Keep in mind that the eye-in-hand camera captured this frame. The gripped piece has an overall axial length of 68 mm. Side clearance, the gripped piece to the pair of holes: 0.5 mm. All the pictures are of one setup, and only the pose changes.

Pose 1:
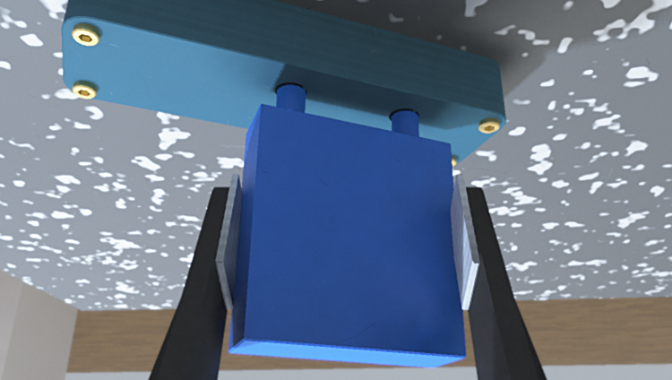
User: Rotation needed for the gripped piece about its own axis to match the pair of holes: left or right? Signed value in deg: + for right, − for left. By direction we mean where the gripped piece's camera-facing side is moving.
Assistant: 0.0
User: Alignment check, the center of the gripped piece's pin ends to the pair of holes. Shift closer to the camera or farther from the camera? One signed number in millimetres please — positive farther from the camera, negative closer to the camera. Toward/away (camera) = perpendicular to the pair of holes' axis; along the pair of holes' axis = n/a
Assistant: 0
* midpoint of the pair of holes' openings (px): (349, 104)

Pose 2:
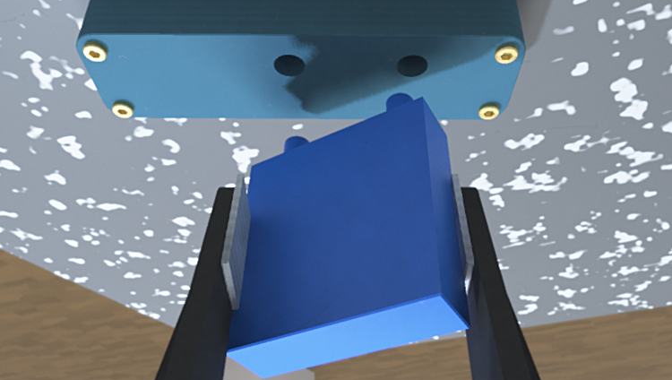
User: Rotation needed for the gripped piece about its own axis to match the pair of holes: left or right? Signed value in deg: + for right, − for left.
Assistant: 29.8
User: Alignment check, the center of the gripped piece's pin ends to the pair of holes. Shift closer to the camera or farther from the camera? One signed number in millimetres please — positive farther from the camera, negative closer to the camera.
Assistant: -14
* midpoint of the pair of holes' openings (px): (350, 66)
